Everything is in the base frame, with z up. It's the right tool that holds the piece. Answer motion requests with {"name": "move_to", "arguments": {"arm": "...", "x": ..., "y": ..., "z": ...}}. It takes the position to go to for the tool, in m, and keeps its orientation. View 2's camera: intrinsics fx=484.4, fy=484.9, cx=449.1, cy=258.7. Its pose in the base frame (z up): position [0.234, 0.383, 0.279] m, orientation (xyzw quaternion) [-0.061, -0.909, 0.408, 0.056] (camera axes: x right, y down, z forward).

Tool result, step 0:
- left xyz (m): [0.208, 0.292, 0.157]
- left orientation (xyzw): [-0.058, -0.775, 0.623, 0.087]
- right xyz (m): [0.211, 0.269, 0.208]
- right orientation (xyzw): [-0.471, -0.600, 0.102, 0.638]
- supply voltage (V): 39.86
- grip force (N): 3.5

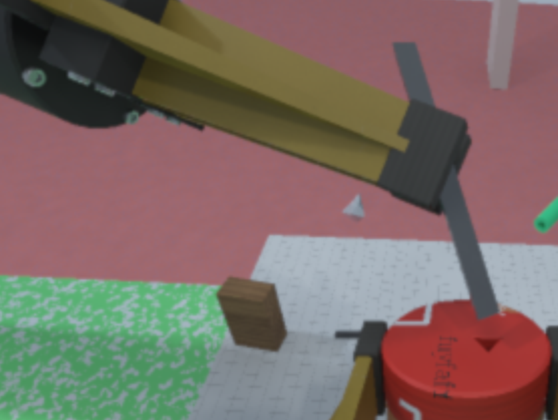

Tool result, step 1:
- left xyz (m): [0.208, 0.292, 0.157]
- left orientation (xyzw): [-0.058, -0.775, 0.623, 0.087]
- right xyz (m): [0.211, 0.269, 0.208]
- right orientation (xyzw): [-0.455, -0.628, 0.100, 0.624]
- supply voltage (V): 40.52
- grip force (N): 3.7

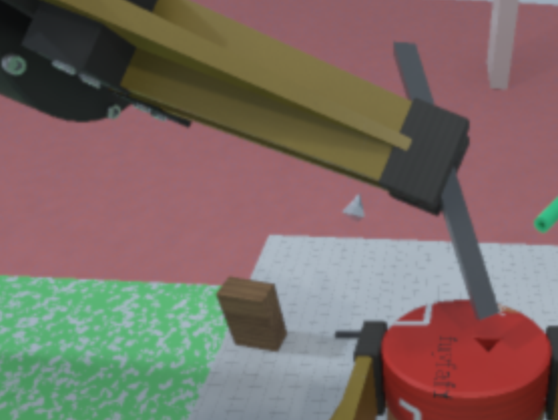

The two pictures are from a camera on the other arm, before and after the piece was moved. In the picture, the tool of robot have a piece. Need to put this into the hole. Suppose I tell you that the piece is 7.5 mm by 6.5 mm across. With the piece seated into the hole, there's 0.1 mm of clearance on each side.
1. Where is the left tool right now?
[0.208, 0.292, 0.157]
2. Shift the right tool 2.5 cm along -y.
{"name": "move_to", "arguments": {"arm": "right", "x": 0.211, "y": 0.244, "z": 0.208}}
